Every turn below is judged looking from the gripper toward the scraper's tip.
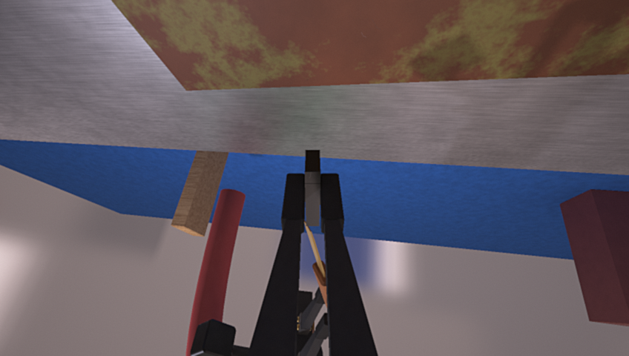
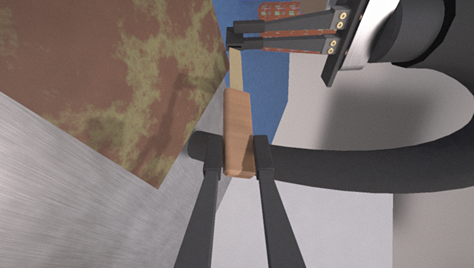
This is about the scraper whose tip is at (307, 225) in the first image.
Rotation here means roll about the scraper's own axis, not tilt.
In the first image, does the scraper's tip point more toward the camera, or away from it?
Toward
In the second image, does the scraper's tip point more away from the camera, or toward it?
Away
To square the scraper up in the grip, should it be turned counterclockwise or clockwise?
Counterclockwise
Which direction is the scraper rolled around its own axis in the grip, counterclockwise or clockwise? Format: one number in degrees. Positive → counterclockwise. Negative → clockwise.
-24
